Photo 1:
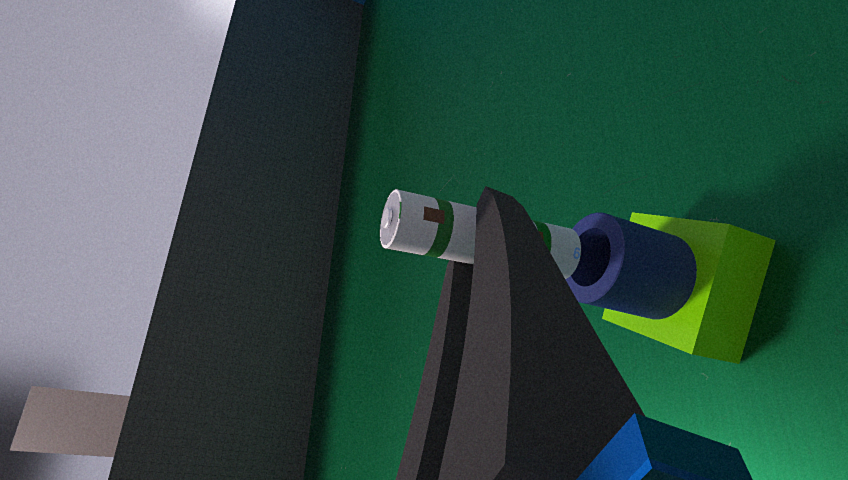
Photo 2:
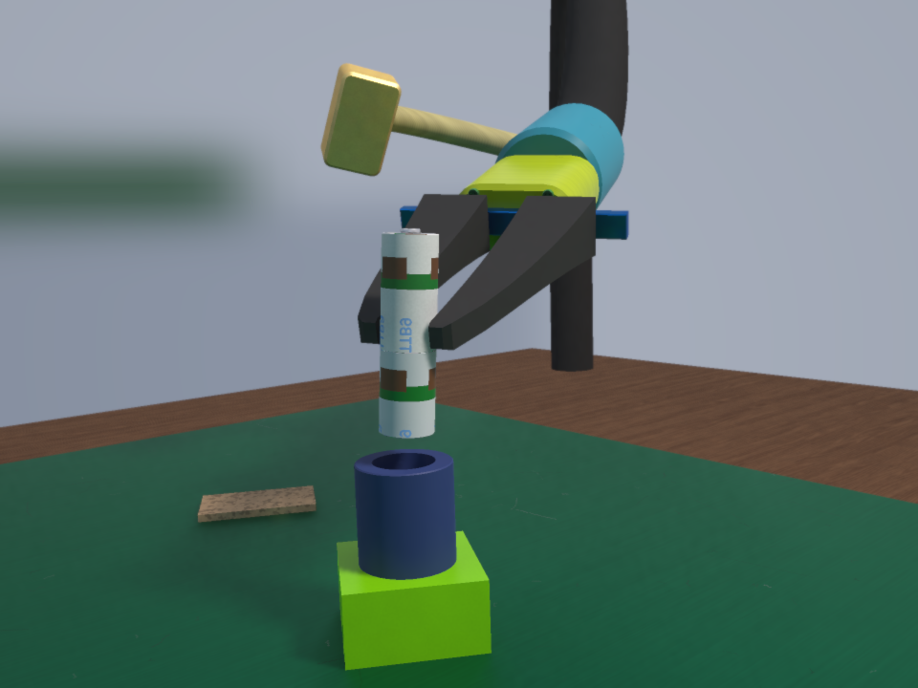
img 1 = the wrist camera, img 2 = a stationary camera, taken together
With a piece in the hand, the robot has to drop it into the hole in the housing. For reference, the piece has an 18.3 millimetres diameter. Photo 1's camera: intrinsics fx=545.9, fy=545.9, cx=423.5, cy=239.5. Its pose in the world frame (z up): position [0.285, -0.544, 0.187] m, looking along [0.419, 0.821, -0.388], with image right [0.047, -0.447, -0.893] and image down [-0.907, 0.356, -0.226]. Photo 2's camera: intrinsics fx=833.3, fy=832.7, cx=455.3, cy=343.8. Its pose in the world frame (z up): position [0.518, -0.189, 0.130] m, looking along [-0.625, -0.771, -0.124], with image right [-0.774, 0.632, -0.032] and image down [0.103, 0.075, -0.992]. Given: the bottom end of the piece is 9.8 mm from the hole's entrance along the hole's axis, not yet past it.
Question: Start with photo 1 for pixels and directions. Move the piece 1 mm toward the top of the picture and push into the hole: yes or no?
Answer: No. Swing the piece's tail end 3° toward the top of the picture, pivoting on its tip. Then make that move, and push it straight in.
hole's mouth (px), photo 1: [588, 257]
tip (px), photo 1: [564, 254]
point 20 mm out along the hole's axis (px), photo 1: [543, 244]
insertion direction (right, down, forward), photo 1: [0.89, 0.23, 0.39]
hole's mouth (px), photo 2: [403, 461]
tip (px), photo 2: [406, 432]
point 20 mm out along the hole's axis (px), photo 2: [401, 401]
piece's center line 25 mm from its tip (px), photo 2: [408, 357]
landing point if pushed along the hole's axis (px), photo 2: [407, 461]
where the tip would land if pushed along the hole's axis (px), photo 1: [586, 260]
